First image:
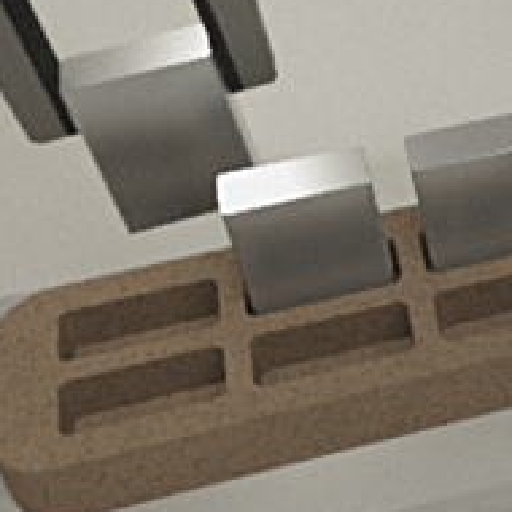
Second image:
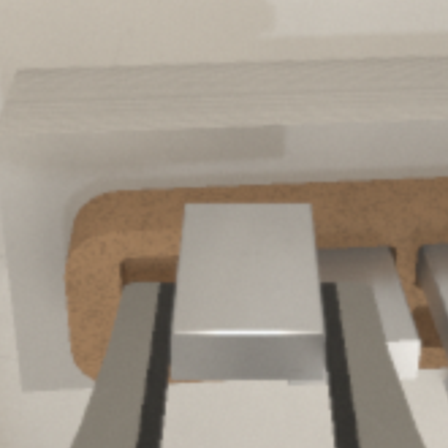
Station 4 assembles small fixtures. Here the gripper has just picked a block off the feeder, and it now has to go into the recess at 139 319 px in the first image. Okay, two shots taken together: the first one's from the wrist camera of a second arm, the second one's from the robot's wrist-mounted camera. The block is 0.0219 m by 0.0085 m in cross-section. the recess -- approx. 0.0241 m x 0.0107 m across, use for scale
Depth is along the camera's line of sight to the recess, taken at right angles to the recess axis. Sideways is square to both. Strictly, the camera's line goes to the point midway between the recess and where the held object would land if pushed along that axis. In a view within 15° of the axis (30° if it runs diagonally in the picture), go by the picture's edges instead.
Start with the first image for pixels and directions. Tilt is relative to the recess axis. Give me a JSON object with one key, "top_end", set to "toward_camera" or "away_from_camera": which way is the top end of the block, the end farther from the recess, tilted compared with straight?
{"top_end": "away_from_camera"}
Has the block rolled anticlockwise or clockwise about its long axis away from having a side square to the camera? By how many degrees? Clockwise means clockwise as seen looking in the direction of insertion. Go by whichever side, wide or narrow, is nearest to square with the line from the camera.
clockwise, 12°
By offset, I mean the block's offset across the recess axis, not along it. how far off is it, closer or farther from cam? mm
farther, 14.6 mm
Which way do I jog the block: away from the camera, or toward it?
toward
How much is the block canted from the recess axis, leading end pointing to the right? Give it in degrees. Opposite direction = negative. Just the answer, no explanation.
+4
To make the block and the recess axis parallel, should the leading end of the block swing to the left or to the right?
left
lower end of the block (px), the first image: (197, 199)
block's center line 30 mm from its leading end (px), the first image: (134, 57)
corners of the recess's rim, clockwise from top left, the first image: (57, 313), (216, 276), (221, 325), (57, 364)
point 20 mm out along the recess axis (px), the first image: (102, 229)
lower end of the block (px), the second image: (248, 223)
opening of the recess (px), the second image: (185, 278)
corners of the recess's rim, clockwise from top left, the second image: (118, 258), (249, 252), (249, 298), (121, 304)
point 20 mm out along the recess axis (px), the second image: (185, 364)
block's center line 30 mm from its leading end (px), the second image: (248, 357)
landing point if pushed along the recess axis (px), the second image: (245, 200)
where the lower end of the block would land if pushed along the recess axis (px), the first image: (207, 227)
